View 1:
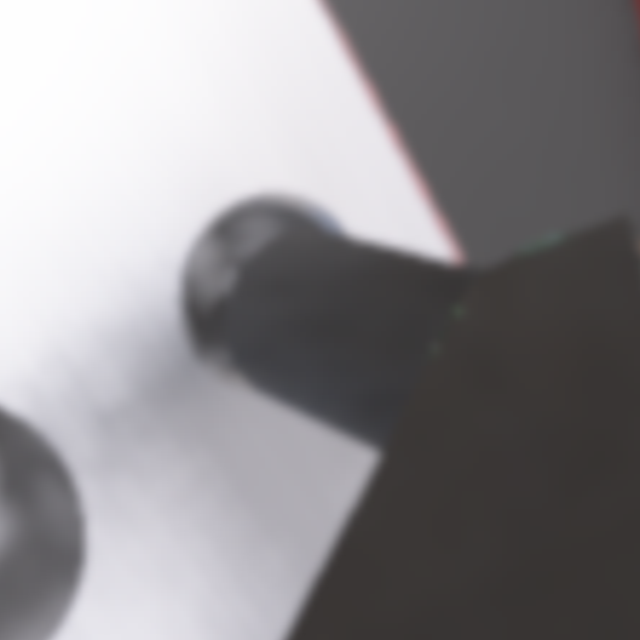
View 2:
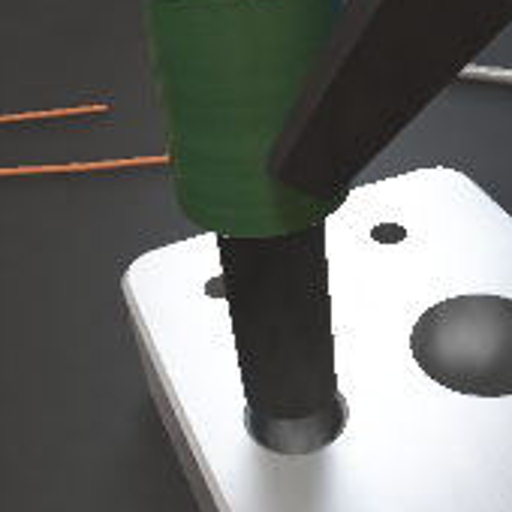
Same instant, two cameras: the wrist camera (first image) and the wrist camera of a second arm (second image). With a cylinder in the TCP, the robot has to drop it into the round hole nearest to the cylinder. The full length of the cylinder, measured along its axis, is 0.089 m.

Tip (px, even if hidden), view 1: [297, 313]
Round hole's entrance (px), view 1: [272, 292]
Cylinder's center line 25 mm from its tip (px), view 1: [417, 357]
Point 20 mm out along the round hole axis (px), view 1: [356, 318]
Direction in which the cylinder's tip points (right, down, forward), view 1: [-0.62, -0.18, 0.77]
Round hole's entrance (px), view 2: [296, 413]
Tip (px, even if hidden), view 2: [290, 392]
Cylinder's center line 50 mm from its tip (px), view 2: [264, 184]
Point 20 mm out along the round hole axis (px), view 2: [288, 345]
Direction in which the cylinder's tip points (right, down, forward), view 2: [0.06, 0.77, 0.63]
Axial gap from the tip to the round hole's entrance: 4.5 mm
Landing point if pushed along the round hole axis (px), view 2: [292, 406]
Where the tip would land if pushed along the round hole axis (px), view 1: [280, 308]
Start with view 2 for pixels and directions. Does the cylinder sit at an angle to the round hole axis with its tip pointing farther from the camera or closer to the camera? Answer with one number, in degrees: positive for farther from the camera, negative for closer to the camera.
-2
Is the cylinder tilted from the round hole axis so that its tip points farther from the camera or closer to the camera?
Closer
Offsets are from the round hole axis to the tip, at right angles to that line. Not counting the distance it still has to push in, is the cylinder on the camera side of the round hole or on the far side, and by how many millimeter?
On the far side, 1.9 mm.
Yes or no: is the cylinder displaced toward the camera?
No
